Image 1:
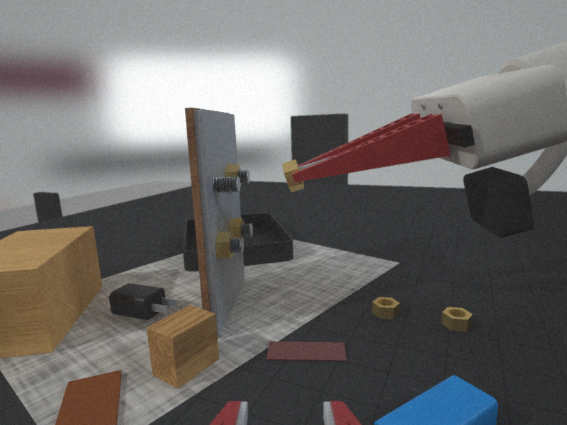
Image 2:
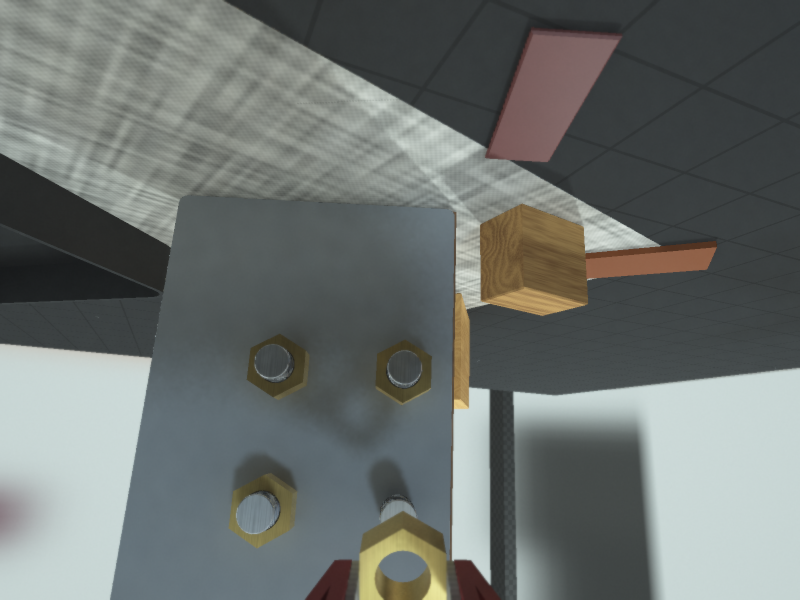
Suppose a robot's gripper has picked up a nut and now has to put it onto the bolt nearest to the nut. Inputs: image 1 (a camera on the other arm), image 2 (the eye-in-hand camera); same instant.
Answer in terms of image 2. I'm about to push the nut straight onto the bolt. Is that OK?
No. Tilt the nut's tail end 2° to the right and 16° toward the top of the picture, pivoting on its leading end. Shift the nut 3.8 mm toward the top of the picture. Then slide it straight on.
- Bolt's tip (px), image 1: (238, 184)
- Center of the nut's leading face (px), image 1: (286, 178)
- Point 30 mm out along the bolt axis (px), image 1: (279, 183)
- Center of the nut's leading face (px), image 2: (402, 556)
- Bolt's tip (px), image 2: (398, 519)
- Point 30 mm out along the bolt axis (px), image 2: (402, 535)
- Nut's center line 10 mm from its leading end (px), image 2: (402, 578)
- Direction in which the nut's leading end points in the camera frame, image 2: [0.00, 0.00, 1.00]
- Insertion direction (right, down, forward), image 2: [-0.04, 0.27, 0.96]
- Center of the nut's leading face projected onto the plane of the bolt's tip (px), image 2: (398, 533)
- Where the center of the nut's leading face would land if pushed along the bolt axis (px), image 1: (238, 179)
